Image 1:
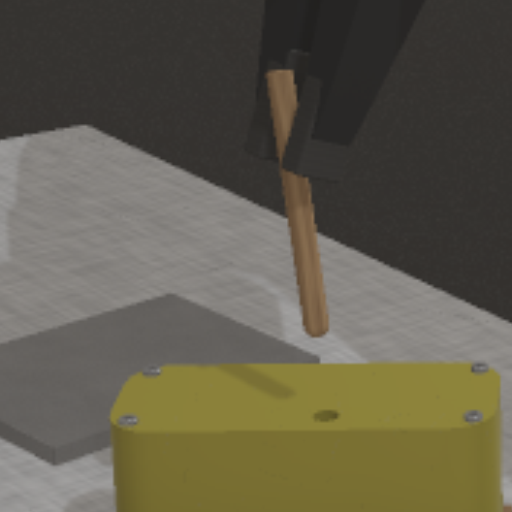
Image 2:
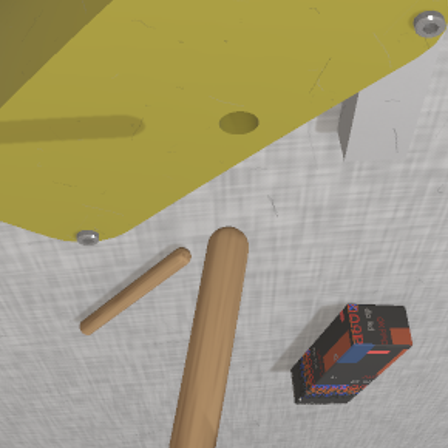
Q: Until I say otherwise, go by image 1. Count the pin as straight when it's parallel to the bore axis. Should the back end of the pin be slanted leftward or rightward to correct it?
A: It should be slanted rightward.
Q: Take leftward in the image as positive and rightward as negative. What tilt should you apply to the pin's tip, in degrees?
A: 6°
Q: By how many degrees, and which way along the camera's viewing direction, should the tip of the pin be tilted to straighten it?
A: 10° away from the camera
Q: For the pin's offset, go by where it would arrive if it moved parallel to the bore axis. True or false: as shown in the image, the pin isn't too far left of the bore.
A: False
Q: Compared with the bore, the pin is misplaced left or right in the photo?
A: Left
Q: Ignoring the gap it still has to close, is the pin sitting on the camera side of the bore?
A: No
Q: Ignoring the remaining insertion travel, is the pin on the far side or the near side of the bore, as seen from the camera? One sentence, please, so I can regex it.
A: It is on the far side.
